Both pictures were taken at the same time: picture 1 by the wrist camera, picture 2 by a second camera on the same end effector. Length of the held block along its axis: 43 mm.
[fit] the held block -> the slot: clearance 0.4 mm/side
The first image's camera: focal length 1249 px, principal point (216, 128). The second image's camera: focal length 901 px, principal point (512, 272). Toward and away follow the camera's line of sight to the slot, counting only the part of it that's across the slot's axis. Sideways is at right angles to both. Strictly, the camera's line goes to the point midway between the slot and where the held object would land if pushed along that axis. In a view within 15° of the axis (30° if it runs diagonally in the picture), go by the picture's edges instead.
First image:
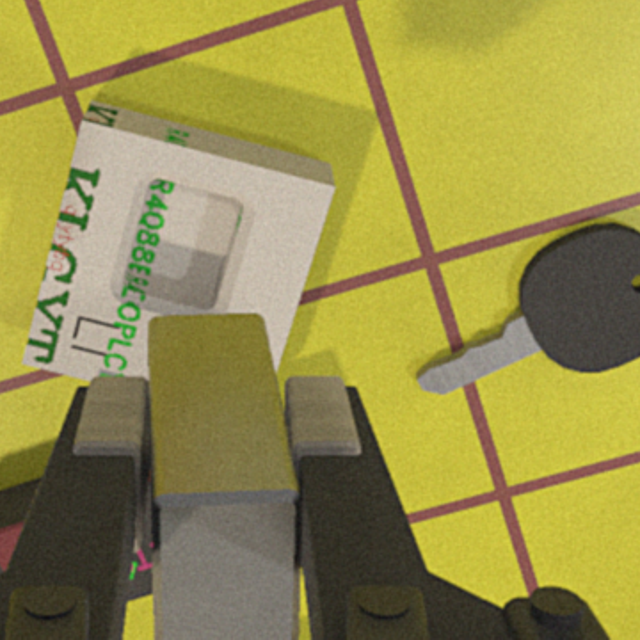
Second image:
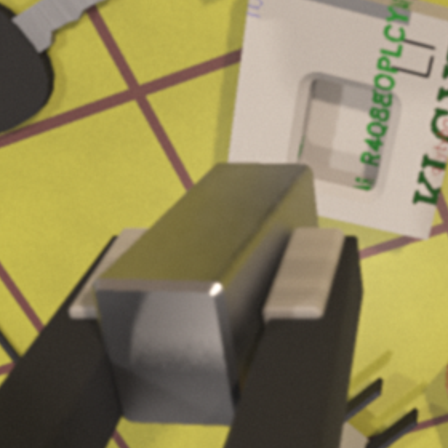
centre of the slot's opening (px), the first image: (181, 249)
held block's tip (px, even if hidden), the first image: (206, 377)
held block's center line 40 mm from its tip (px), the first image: (225, 561)
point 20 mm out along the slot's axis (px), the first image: (175, 299)
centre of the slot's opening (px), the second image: (342, 139)
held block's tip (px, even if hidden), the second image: (271, 221)
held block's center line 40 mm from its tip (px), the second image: (176, 347)
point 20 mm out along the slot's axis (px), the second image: (327, 176)
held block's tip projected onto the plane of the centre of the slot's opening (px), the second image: (314, 134)
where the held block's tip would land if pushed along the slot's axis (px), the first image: (214, 257)
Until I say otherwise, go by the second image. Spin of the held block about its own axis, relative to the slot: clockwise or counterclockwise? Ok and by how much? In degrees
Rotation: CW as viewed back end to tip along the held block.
counterclockwise, 15°
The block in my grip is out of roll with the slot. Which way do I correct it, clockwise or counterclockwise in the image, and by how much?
Clockwise, by 15°.
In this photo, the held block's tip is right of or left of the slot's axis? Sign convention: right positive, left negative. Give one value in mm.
-5.7
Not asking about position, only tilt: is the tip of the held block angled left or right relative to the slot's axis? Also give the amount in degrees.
right, 5°
